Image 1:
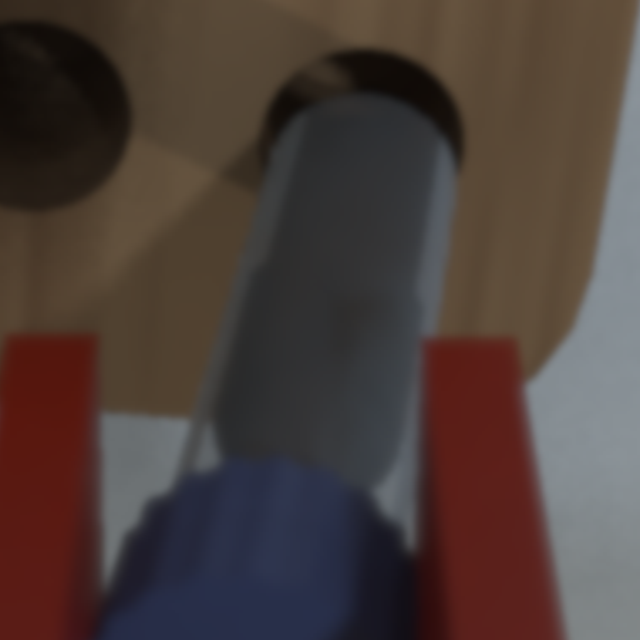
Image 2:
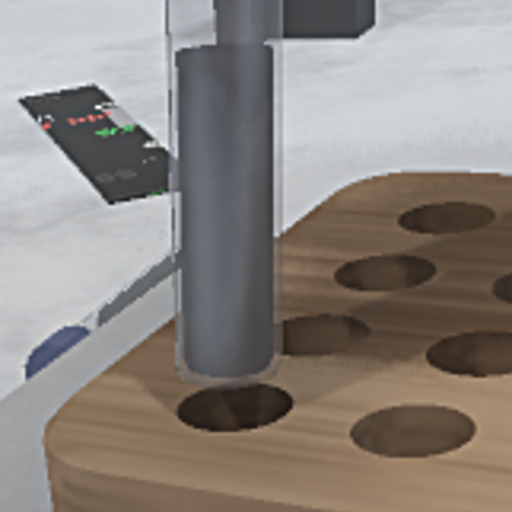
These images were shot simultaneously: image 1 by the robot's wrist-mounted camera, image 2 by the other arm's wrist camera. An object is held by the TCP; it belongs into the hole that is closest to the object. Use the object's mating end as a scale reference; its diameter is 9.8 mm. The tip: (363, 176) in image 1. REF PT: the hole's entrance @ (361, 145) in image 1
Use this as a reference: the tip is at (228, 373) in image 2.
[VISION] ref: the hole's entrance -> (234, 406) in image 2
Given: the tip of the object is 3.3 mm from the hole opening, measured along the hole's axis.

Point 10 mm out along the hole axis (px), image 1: (366, 223)
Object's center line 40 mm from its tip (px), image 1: (276, 565)
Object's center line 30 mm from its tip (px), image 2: (223, 28)
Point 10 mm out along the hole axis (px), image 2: (227, 304)
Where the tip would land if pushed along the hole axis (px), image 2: (231, 406)
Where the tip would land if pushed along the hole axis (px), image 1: (361, 152)
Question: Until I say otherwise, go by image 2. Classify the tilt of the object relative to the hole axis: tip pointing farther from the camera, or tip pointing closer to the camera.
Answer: Closer
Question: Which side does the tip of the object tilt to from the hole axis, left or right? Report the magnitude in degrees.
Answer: Left, 3.4°
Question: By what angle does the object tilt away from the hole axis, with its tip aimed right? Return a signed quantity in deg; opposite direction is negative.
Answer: -3.4
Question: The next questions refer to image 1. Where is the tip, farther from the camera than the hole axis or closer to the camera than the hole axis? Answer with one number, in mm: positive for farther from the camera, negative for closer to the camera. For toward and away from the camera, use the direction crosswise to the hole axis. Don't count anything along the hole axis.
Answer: 0.4
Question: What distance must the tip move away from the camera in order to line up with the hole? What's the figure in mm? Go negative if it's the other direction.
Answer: -0.4
